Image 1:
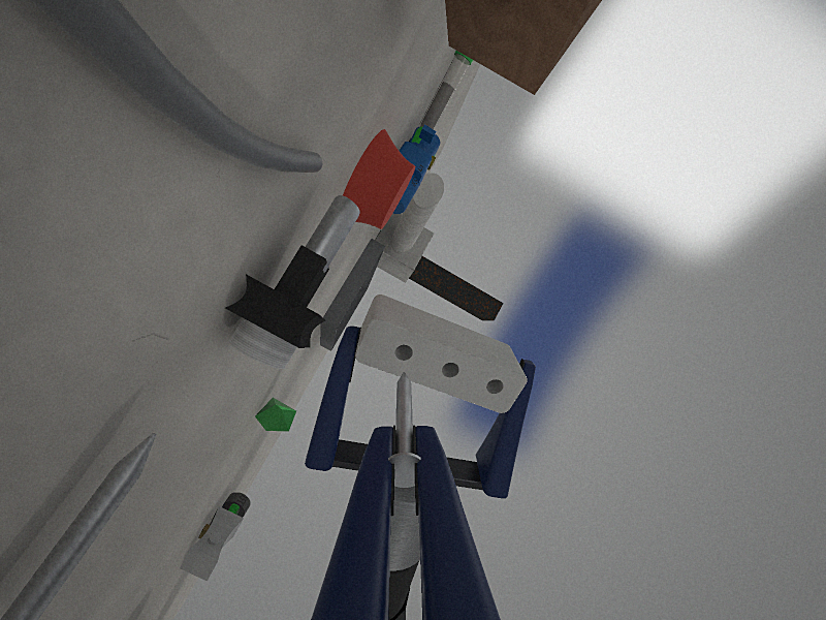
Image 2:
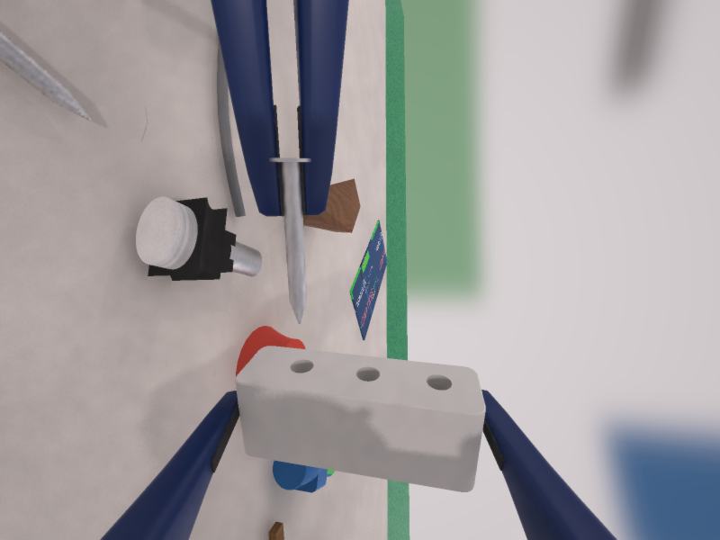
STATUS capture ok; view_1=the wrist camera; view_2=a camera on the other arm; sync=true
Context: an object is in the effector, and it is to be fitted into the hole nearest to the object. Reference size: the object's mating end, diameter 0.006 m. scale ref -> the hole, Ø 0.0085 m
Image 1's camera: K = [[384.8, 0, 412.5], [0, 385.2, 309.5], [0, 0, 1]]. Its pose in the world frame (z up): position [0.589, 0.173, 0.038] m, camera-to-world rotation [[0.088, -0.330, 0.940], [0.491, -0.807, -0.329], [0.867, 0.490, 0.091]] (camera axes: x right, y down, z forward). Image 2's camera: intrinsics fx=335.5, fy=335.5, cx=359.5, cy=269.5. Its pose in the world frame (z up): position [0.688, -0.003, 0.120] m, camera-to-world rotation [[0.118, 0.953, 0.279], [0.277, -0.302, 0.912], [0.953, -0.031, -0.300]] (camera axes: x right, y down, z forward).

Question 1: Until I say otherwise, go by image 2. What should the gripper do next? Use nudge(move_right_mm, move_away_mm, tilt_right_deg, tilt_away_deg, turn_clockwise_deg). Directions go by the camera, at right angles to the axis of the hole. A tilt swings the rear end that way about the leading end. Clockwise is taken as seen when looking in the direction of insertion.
nudge(0.0, 0.0, 0, 0, 0)
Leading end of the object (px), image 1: (404, 372)
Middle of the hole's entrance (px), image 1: (403, 352)
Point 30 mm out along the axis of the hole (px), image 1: (404, 389)
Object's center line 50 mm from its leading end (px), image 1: (404, 458)
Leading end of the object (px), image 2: (299, 323)
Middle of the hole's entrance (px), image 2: (301, 366)
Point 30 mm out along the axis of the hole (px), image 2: (297, 290)
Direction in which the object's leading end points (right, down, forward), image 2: [-0.01, 0.95, 0.32]
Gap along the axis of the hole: 17.6 mm
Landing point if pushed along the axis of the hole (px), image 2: (301, 366)
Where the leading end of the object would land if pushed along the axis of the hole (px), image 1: (403, 352)
